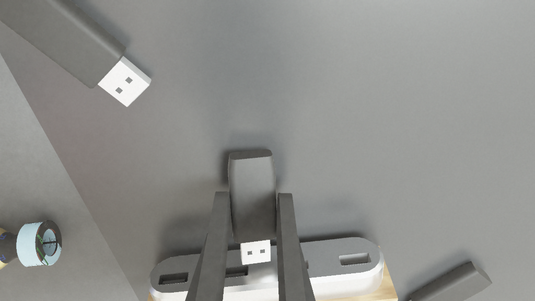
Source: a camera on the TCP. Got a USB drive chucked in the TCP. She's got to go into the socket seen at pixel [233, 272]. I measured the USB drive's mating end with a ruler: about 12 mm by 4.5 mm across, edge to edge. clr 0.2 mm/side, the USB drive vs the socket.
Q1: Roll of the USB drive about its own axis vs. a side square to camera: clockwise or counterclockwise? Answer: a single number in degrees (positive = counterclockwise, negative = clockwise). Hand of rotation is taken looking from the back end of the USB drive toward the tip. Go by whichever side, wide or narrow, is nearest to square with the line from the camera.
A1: 7.0
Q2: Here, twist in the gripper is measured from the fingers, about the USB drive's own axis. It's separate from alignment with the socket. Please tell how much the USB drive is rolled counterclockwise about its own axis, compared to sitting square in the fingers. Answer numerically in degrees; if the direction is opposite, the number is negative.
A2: 9.2
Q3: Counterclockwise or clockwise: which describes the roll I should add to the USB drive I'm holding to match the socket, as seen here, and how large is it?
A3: Clockwise, 8.2°.
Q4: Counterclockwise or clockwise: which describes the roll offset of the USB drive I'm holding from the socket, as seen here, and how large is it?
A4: Counterclockwise, 8.2°.
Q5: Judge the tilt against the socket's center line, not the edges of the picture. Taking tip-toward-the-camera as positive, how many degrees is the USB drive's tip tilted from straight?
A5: 11.8 degrees
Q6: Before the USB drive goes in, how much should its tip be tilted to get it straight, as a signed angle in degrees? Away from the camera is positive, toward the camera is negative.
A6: +11.8°
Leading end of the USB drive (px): [255, 260]
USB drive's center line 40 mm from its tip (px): [251, 174]
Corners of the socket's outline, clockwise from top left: [219, 269], [247, 265], [247, 275], [218, 278]
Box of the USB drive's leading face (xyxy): [241, 255, 270, 265]
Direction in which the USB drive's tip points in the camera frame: [0.03, 0.92, 0.39]
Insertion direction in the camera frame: [0.11, 0.80, 0.58]
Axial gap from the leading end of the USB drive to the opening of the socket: 5.2 mm
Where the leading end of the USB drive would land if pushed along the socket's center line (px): [257, 267]
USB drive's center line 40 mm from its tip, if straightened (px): [242, 188]
